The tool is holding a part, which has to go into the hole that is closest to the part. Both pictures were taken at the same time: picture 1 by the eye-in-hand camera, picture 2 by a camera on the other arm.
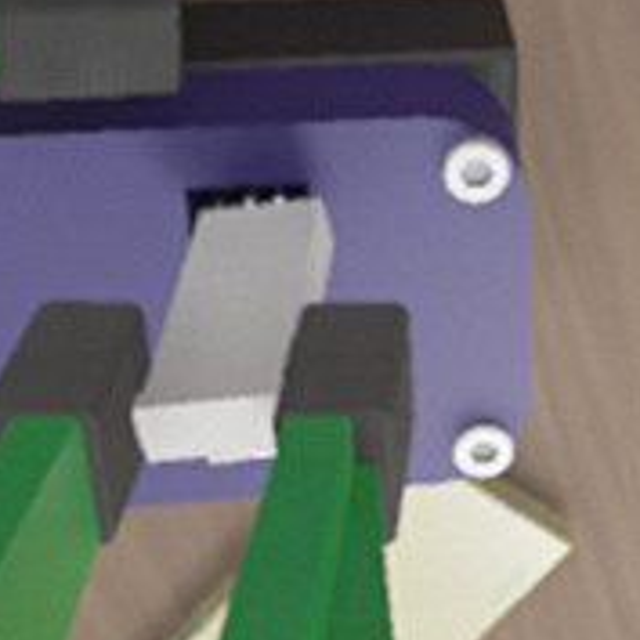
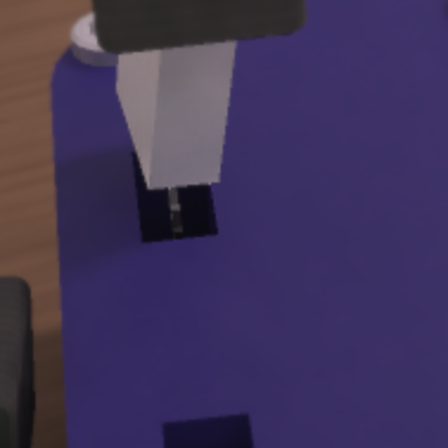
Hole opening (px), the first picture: (248, 210)
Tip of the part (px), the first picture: (268, 226)
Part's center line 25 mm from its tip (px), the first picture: (224, 395)
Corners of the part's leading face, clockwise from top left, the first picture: (202, 210), (321, 196), (333, 241), (217, 254)
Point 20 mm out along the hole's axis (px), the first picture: (238, 312)
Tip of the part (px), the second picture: (165, 137)
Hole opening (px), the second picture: (173, 191)
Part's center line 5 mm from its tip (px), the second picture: (170, 88)
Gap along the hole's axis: 3.8 mm
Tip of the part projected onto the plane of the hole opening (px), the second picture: (169, 176)
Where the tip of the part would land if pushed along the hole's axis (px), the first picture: (269, 208)
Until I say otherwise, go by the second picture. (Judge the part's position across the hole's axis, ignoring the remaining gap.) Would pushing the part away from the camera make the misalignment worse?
Yes
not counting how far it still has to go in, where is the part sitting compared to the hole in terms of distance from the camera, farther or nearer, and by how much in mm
farther, 2.1 mm
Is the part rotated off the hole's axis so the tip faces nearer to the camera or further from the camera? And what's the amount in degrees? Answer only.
Further, 7 deg
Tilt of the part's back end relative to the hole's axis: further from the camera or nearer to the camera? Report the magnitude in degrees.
Nearer, 7 deg
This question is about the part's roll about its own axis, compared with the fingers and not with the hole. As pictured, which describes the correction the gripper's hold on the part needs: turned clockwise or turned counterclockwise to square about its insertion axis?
It needs to be turned clockwise.
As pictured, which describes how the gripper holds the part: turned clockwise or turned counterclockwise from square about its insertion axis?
It's held turned counterclockwise from square.
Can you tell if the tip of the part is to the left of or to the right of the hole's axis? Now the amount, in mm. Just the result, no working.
Left, 0.2 mm
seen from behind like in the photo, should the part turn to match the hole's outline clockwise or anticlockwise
clockwise
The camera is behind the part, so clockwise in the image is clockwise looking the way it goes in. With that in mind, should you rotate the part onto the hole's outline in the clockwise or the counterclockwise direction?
Rotate it in the clockwise direction.
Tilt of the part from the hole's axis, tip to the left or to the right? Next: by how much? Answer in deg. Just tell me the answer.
Left, 8 deg
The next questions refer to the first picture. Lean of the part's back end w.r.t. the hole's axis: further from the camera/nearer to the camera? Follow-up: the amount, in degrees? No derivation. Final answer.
Further, 9 deg
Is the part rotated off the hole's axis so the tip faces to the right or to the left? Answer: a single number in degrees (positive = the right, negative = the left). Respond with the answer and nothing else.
+6
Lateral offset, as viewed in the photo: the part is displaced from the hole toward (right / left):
Right
